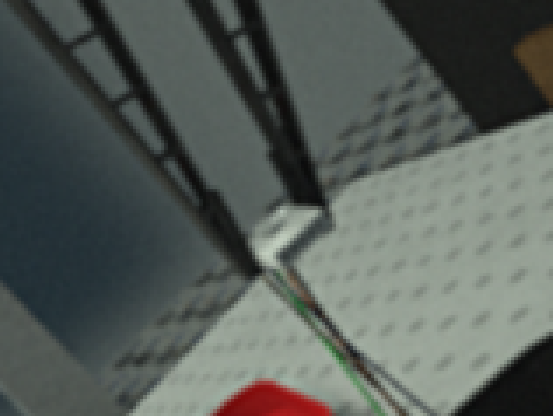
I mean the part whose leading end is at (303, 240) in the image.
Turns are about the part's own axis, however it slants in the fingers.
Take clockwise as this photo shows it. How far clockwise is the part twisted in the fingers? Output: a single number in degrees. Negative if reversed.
-11.0
